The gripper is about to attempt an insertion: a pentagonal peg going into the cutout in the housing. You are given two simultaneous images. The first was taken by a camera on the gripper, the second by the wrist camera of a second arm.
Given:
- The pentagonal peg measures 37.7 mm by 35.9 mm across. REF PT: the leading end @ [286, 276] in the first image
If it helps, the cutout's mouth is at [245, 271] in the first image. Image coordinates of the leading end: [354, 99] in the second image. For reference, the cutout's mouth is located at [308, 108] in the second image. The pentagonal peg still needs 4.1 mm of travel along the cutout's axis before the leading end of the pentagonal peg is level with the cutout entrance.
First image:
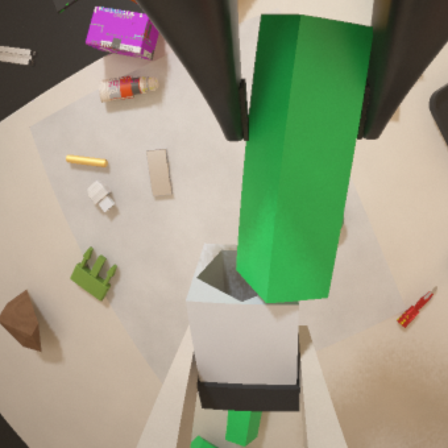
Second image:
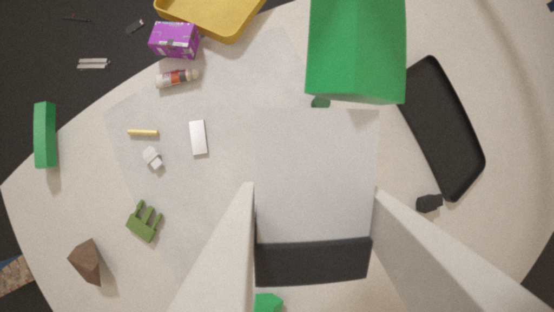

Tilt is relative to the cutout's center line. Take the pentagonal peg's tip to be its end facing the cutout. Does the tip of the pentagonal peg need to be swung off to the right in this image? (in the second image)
Yes.
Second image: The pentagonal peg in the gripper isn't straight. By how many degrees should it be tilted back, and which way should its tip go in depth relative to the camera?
2°, tip away from the camera
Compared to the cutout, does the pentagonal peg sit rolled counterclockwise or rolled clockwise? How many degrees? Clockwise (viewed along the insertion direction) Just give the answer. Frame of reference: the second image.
22° clockwise
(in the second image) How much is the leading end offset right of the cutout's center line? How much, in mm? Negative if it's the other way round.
+18.5
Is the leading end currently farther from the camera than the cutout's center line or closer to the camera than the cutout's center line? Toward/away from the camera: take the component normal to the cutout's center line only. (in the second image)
Closer
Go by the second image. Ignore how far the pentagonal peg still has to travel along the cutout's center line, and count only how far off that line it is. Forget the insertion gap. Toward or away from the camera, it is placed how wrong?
Too much toward the camera
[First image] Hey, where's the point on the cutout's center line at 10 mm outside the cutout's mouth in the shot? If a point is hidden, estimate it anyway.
[244, 251]
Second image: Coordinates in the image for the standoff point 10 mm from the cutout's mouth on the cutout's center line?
[308, 84]
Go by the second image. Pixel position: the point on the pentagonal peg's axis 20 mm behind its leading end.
[357, 49]
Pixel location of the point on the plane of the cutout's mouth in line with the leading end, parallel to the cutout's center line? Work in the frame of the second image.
[354, 109]
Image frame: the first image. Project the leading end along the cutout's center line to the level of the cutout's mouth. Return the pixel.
[286, 284]
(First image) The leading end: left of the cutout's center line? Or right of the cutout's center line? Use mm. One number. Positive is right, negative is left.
+16.4
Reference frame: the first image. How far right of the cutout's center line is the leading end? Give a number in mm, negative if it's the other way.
+16.4
